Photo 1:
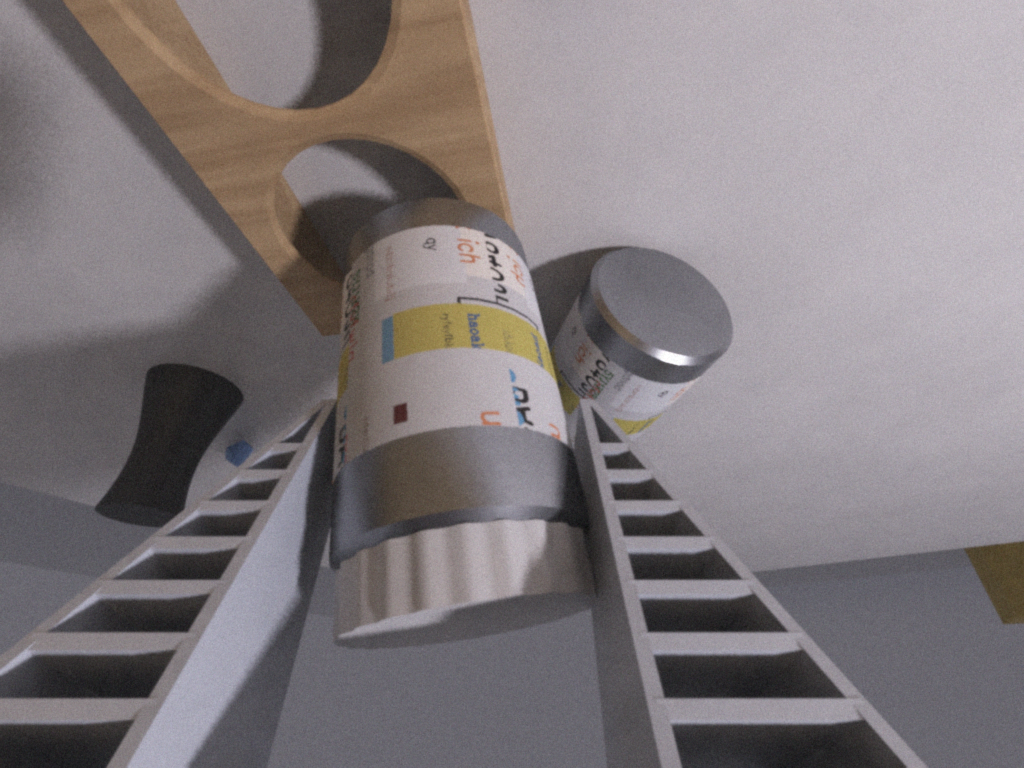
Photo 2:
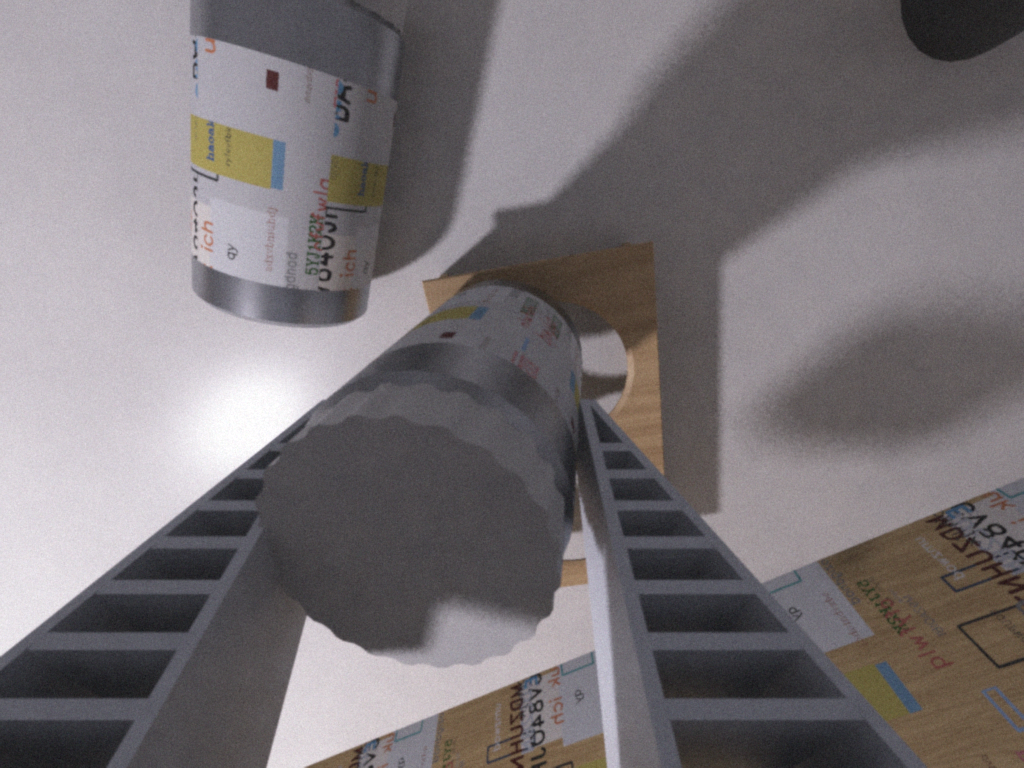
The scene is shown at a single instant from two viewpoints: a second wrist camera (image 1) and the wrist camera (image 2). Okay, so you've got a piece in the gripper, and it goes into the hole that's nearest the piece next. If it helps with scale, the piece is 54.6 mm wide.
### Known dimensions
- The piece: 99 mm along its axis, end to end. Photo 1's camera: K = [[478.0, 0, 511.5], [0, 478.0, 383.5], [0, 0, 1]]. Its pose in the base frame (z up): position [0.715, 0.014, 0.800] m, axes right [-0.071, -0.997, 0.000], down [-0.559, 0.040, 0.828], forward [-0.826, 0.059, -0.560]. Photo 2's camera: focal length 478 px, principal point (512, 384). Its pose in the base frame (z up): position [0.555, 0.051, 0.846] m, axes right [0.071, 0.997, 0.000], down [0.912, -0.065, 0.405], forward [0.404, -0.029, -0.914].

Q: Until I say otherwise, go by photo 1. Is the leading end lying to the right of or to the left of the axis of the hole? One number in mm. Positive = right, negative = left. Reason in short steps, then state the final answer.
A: Leading end at (438, 271), hole at (375, 233)
Gap along the axis ≈ 5.4 mm
Pushed straight in, it lands at (439, 259)
Its miss has a component of 67.8 px right
Scale that way ≈ 3.38 px/mm
Offset = 67.8 / 3.38 = 20.1 mm
Answer: +20.1

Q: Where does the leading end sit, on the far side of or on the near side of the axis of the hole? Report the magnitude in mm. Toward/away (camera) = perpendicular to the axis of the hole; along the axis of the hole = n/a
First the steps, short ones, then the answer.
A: Photo 1: leading end at (438, 271), hole at (375, 233)
Photo 2: leading end at (504, 356), hole at (552, 376)
Let g be the gap along the axis, d the offset away from photo 1's camera, and s the offset to the right in photo 1
s ≈ 20.1 mm
In photo 1 it looks 5.0 mm out along the axis: 0.65 g + 0.75 d - 0.07 s = 5.0
In photo 2 it looks -10.3 mm out along the axis: 0.4 g - 0.79 d - 0.46 s = -10.3
Solving: g = 5.3 mm, d = 4.0 mm
Answer: Far side, 4.0 mm

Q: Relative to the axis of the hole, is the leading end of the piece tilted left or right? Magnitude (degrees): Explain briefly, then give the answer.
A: Leading end at (438, 271)
50 mm back along its center line: (451, 409)
If it were straight, that would be at (420, 410)
The difference has a component of 30.1 px right
At about 4.0 px/mm, that's 30.1 / 4.0 = 7.5 mm
Its rear end leans asin(7.5 / 50) = 9° that way, so its leading end points left
Answer: Left, 9°
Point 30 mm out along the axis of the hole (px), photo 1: (357, 307)
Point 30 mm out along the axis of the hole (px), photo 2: (560, 413)
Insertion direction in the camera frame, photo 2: [0.00, -0.40, 0.91]
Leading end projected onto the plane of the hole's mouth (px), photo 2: (504, 350)
